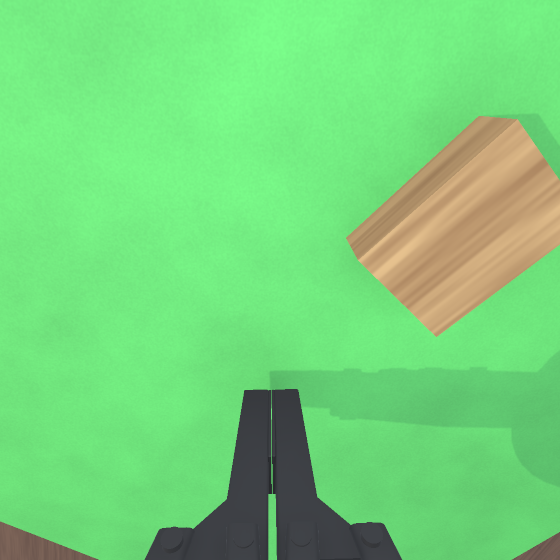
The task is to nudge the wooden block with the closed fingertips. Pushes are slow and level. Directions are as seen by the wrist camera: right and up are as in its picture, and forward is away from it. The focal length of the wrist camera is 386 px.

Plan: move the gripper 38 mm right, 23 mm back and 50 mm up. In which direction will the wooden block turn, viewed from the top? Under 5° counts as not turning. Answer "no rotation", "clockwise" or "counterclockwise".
clockwise

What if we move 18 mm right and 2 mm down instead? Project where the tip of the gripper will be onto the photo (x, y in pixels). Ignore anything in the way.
[323, 413]

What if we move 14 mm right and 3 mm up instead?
[311, 398]

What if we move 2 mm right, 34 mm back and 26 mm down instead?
[274, 558]
